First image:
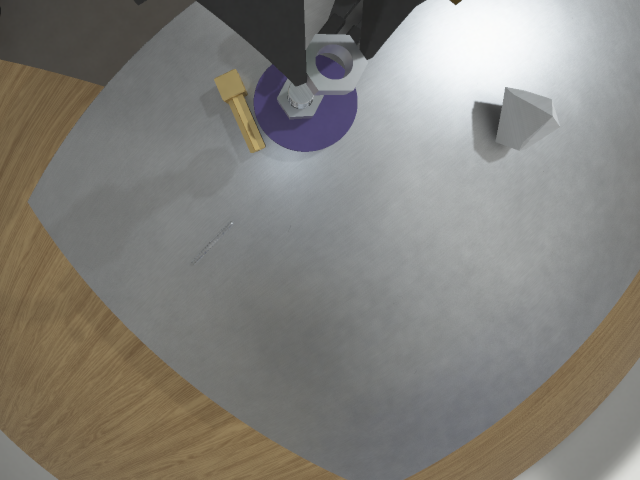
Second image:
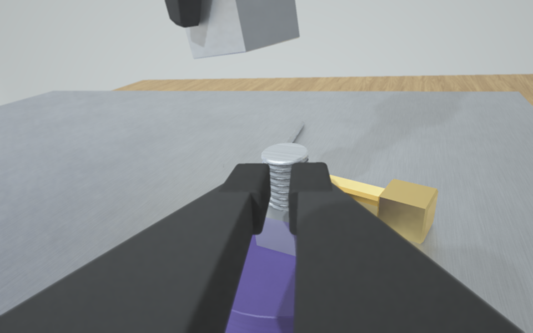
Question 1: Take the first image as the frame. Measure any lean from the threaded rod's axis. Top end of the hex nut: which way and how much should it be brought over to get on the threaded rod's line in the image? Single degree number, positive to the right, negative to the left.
-4°
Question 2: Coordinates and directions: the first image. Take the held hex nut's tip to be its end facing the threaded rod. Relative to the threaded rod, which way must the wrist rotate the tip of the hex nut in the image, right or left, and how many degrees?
Right, 4 degrees
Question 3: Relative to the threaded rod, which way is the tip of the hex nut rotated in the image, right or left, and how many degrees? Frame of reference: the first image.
Left, 4 degrees
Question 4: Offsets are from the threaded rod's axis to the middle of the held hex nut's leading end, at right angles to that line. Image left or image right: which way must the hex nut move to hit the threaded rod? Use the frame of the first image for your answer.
Image left
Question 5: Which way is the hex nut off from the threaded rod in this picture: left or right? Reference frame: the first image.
right
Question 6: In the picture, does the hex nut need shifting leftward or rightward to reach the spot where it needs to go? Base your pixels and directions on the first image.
It needs shifting leftward.
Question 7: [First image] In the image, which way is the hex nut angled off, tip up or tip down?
Tip up
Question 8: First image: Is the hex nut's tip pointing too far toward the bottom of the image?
No
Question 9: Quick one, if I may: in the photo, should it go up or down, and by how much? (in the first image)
Down, 4.7 mm
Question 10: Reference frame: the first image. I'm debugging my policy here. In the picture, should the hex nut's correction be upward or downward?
Downward
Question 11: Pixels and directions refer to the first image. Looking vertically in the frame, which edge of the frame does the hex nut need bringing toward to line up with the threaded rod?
The bottom edge
